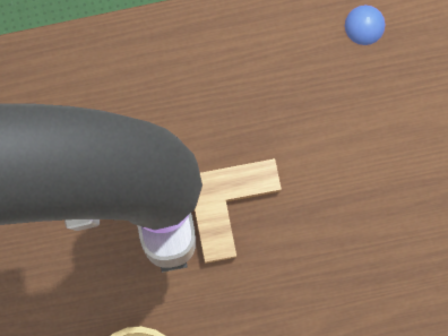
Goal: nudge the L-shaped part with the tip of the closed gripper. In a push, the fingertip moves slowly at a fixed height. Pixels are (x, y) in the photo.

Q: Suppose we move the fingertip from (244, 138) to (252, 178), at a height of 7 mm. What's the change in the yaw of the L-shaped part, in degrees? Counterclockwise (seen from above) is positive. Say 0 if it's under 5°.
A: -16
